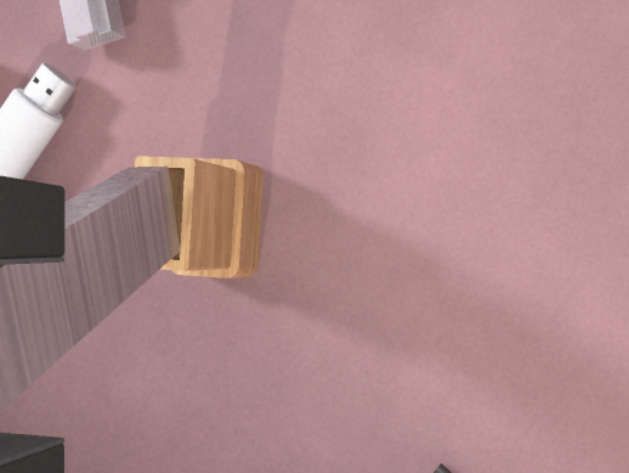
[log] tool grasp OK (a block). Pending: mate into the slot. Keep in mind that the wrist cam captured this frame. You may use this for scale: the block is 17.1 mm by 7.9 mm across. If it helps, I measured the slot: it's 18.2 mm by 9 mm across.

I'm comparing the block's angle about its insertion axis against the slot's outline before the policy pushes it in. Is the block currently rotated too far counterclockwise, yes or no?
Yes.
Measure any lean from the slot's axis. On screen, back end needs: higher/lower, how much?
Higher, 19°
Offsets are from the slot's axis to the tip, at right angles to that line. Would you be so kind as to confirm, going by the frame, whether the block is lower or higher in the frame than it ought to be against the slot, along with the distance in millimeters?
Higher, 0.7 mm
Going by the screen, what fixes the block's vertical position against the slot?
Bring it lower
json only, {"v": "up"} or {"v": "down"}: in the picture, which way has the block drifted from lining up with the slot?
{"v": "up"}
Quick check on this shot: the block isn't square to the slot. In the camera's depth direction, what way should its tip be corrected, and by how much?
Toward the camera, 7°
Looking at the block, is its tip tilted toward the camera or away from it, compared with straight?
away
